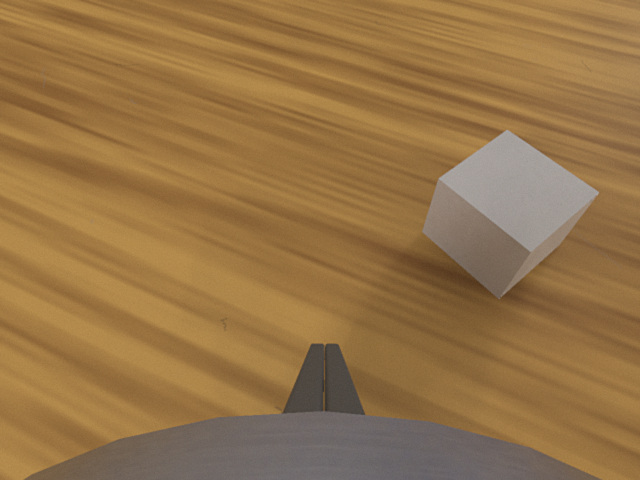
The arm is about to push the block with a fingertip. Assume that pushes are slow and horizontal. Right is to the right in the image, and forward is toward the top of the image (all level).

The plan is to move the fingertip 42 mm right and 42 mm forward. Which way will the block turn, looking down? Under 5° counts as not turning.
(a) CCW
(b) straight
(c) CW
c

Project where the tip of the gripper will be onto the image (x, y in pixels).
(464, 225)
